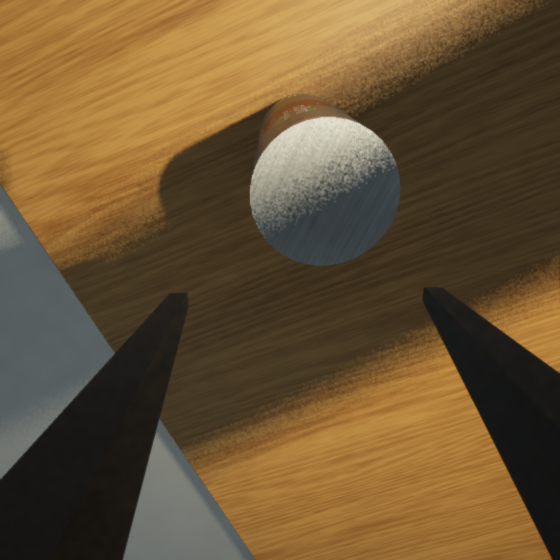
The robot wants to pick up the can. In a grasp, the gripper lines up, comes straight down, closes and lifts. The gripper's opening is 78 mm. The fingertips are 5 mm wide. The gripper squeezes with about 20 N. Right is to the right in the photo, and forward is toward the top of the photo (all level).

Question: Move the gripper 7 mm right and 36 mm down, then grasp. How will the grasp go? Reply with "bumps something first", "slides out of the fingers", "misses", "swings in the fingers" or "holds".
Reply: slides out of the fingers

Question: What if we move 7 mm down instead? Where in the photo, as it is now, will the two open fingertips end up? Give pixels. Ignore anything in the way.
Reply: (191, 289) and (417, 284)

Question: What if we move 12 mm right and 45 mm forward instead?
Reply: (217, 159) and (486, 154)

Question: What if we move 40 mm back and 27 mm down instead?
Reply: (206, 353) and (391, 348)

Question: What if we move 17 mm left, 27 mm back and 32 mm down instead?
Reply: (164, 320) and (351, 316)

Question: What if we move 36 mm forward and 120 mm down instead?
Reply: (218, 133) and (364, 131)

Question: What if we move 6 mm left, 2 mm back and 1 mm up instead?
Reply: (170, 306) and (404, 300)

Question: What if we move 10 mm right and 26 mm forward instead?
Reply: (214, 222) and (467, 217)

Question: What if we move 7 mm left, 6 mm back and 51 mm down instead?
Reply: (193, 256) and (371, 253)
